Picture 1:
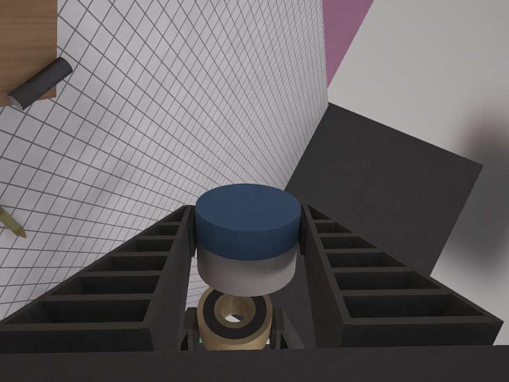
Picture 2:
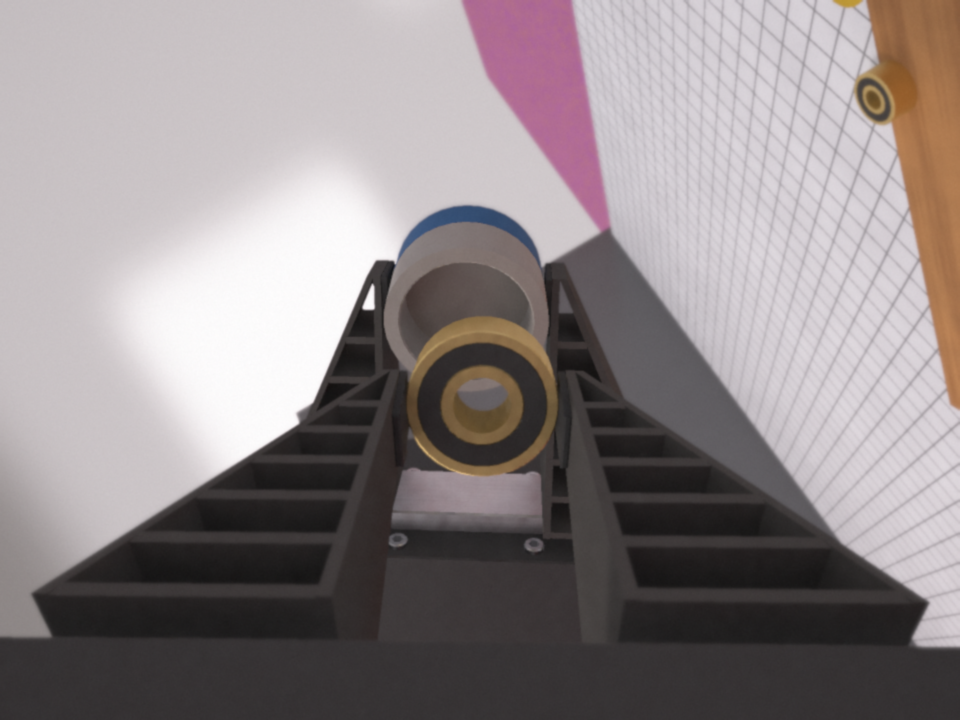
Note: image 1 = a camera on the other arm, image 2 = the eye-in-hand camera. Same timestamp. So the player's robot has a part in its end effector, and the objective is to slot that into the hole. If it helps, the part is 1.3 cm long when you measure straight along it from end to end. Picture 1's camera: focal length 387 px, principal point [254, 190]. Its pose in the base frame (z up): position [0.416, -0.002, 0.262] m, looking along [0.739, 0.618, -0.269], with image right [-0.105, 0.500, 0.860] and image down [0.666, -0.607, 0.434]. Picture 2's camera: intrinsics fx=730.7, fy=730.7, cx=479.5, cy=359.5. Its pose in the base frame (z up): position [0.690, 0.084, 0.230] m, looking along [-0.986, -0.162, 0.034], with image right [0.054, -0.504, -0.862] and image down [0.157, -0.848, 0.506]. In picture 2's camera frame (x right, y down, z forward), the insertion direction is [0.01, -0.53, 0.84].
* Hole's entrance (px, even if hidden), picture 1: [246, 264]
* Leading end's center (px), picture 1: [234, 308]
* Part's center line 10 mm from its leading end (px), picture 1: [234, 323]
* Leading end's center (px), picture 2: [483, 385]
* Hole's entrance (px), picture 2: [466, 323]
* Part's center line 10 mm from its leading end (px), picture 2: [482, 401]
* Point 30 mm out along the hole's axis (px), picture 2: [461, 407]
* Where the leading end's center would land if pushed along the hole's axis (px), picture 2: [483, 341]
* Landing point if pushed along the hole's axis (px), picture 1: [235, 271]

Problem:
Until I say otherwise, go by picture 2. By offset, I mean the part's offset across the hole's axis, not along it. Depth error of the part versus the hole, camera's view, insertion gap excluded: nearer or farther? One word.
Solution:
farther

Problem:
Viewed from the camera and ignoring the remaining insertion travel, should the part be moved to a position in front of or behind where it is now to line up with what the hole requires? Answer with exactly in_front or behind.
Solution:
in_front

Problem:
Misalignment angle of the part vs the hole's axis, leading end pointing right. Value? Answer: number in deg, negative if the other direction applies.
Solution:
1

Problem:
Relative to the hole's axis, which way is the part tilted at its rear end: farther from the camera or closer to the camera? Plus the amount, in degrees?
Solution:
Closer, 17°

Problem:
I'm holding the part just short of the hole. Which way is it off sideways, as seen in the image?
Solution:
Right.

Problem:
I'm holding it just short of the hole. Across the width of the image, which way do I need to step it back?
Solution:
To the left.
